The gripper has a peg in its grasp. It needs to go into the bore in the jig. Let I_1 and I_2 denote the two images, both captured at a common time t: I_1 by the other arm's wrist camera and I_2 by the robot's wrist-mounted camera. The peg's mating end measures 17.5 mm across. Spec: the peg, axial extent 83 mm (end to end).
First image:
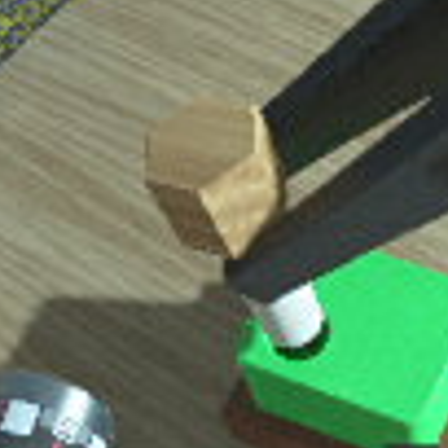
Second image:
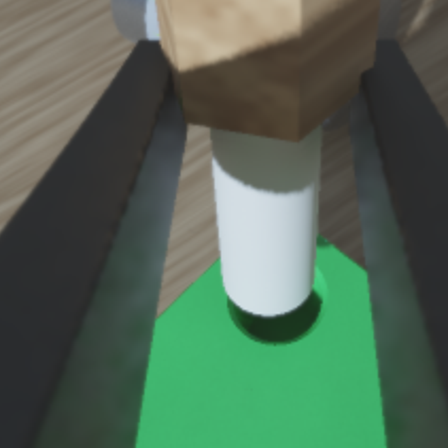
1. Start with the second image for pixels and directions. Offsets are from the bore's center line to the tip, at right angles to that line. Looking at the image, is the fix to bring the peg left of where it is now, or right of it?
The fix is to bring it right.
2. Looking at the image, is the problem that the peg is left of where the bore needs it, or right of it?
It's left of it.
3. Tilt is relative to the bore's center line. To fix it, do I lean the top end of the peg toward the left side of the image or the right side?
Left side
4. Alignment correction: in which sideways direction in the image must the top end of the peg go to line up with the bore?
Left
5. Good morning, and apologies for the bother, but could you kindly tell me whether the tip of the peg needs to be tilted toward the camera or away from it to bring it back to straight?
Away
